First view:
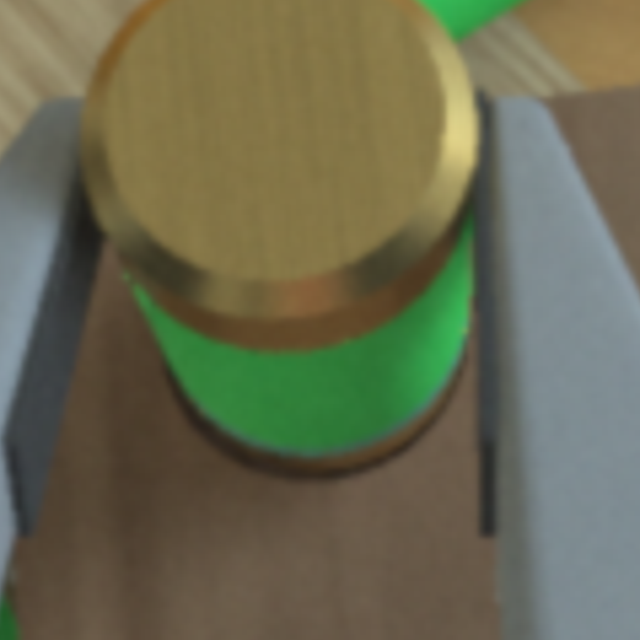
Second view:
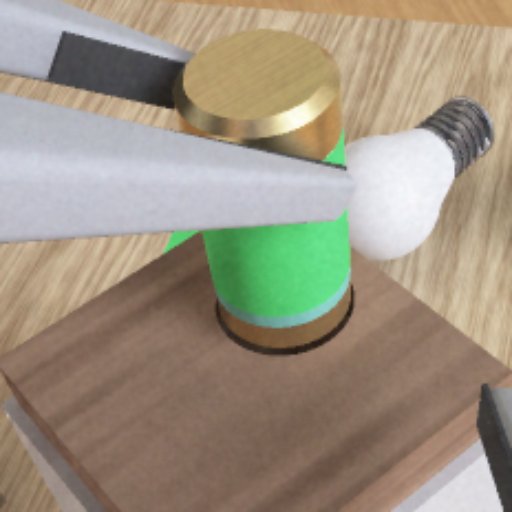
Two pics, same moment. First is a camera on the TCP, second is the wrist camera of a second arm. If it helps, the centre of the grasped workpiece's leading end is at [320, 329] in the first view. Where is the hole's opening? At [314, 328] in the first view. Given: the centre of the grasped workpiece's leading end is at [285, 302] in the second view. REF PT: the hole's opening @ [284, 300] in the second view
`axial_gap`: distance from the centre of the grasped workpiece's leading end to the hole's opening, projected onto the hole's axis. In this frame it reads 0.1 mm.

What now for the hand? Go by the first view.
It's lined up and straight, so guide it straight in.
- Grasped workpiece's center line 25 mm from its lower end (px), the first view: [303, 247]
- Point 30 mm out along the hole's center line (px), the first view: [292, 227]
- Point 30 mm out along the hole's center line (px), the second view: [269, 188]
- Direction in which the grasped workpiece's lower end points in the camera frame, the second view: [0.09, 0.58, 0.81]
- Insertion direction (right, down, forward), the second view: [0.09, 0.58, 0.81]
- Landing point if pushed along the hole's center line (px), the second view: [285, 302]
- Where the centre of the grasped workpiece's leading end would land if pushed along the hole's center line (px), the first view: [320, 329]
